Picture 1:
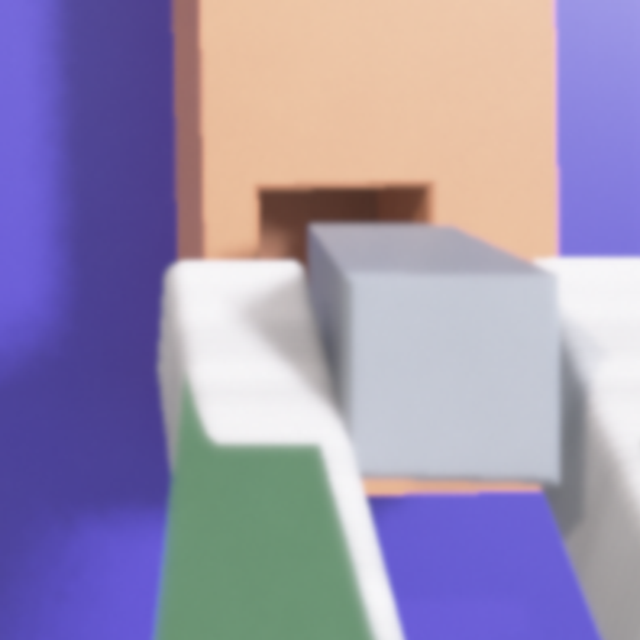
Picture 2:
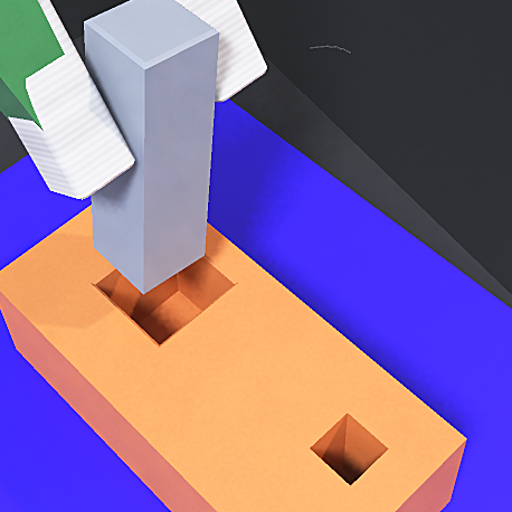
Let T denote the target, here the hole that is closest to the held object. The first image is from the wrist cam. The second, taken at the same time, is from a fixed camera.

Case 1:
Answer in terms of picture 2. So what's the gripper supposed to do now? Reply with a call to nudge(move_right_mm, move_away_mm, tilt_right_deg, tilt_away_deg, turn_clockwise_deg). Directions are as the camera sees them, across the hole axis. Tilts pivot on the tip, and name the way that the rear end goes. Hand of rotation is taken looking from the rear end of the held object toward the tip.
nudge(1.9, -0.4, -7, -5, -1)
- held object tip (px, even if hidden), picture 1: (379, 293)
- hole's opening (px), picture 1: (345, 273)
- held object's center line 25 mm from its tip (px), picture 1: (406, 326)
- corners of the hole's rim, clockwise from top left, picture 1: (258, 189), (429, 185), (431, 356), (261, 359)
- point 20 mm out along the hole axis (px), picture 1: (392, 291)
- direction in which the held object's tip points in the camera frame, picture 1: [0.16, -0.04, 0.99]
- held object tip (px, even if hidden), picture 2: (149, 253)
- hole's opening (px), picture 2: (164, 282)
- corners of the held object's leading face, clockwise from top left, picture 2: (98, 249), (153, 216), (199, 257), (143, 292)
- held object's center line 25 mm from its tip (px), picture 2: (150, 155)
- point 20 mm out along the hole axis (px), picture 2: (153, 220)
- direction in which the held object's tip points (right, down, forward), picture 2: [-0.06, 0.70, 0.71]
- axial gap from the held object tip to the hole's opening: 9.7 mm
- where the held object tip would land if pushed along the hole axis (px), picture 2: (154, 282)
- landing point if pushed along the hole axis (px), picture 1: (357, 284)
